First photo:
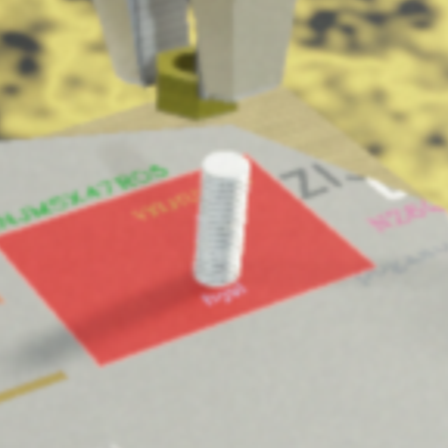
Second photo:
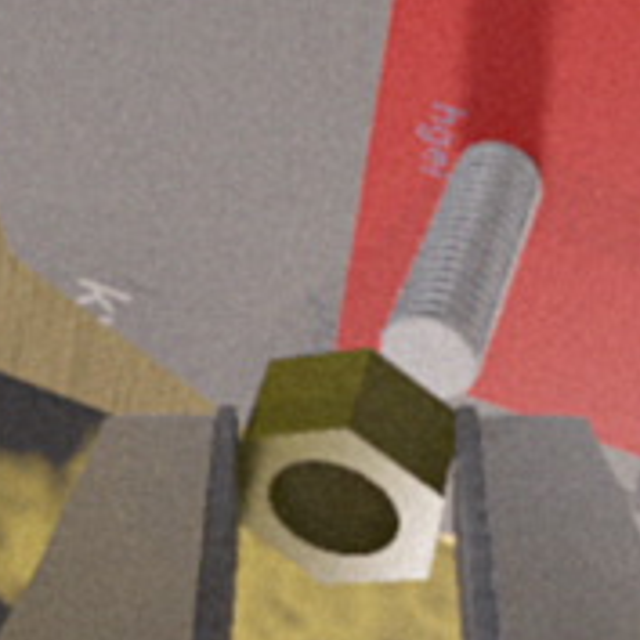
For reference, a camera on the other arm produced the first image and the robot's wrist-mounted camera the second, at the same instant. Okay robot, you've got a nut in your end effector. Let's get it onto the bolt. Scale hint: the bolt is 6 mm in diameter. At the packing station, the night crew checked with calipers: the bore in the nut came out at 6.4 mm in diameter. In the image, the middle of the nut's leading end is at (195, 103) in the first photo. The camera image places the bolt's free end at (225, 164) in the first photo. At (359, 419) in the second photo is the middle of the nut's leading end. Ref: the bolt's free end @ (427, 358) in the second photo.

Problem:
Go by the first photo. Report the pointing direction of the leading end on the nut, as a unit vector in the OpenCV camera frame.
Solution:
[0.02, 0.80, 0.60]
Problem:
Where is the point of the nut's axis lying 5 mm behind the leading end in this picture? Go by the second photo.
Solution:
(334, 507)
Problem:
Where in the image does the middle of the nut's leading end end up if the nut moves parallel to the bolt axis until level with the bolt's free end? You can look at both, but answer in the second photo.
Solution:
(423, 270)
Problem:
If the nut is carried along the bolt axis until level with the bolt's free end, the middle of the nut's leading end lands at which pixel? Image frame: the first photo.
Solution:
(189, 182)
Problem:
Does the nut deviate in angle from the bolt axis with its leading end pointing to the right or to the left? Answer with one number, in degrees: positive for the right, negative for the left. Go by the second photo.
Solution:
-6
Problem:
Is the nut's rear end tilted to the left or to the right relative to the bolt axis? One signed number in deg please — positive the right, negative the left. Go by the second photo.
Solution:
6
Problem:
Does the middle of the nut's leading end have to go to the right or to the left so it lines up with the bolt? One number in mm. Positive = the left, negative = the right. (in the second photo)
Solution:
-2
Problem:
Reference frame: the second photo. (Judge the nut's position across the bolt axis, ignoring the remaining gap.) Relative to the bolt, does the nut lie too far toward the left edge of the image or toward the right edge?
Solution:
It lies too far toward the left edge.
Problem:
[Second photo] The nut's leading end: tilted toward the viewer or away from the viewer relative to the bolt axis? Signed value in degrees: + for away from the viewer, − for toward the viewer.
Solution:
-3
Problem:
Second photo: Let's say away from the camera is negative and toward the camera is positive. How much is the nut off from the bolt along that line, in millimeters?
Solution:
+6 mm
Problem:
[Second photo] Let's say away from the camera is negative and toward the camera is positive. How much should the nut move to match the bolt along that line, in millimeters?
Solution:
-6 mm
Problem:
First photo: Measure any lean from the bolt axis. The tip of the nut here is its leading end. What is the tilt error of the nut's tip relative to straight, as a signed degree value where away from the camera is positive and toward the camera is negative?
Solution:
-7°
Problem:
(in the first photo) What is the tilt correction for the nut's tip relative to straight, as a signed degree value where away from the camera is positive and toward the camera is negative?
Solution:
+7°
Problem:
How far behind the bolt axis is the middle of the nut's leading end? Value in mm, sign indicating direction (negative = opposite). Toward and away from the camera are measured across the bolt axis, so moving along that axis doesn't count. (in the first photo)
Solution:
-4
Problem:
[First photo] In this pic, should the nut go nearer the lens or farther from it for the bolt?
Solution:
Farther
